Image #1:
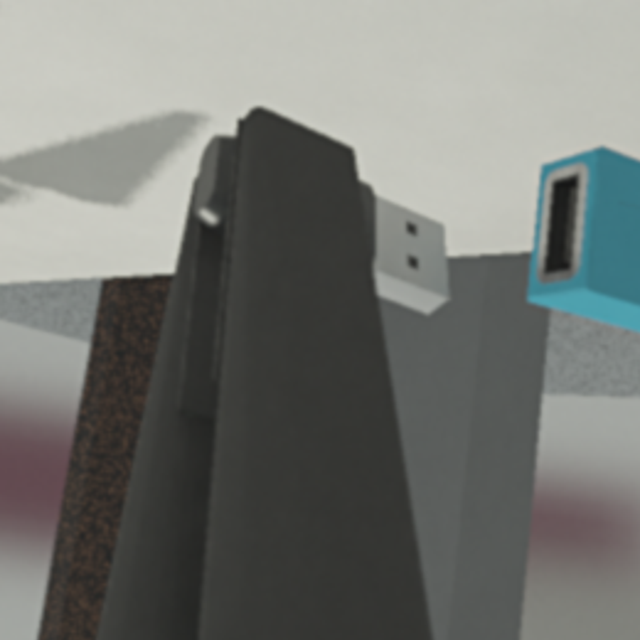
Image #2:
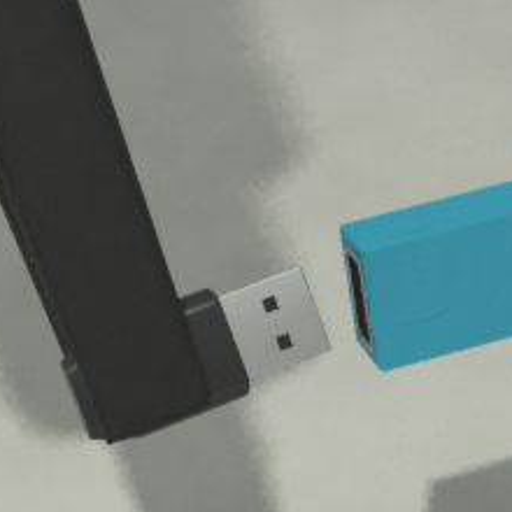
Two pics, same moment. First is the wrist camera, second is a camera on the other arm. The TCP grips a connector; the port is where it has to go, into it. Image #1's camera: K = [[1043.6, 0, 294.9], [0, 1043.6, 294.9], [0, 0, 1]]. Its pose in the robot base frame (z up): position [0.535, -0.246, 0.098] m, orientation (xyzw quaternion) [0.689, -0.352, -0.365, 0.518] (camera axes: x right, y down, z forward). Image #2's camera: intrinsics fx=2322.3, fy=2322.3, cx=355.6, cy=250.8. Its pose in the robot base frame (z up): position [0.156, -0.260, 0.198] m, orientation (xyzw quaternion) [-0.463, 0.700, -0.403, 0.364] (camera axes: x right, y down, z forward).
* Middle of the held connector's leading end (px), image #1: (437, 268)
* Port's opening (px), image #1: (561, 224)
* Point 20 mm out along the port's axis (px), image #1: (433, 181)
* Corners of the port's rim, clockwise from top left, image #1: (552, 180), (580, 172), (572, 270), (543, 275)
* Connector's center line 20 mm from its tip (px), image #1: (306, 214)
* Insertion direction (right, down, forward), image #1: [0.86, 0.22, 0.46]
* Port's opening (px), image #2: (359, 299)
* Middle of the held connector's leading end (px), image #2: (313, 307)
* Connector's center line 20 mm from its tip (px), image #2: (173, 362)
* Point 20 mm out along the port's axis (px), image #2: (222, 335)
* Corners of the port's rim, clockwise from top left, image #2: (347, 251), (358, 264), (371, 346), (359, 332)
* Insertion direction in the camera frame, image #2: [0.94, -0.25, 0.23]
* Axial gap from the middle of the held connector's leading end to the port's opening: 9 mm
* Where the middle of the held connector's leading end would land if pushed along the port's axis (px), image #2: (380, 289)
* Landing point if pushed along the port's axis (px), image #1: (493, 284)
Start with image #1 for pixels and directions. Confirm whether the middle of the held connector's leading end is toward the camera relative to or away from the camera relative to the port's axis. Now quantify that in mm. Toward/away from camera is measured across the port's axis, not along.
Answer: 9 mm away
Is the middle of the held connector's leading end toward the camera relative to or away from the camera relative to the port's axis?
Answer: Away
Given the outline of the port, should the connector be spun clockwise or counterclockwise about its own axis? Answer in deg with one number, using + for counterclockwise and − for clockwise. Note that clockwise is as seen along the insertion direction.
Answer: -23
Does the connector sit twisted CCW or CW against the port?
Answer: It sits twisted 23° CCW.
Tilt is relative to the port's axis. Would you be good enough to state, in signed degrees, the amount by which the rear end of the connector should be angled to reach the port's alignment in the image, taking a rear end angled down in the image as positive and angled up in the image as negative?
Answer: +5°
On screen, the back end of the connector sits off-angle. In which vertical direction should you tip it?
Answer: Down
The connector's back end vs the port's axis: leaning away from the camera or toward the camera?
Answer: Away
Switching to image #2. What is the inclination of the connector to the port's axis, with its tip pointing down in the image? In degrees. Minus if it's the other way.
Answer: -6
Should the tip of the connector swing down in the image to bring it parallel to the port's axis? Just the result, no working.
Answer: Yes
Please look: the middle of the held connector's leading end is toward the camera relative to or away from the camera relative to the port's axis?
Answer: Toward
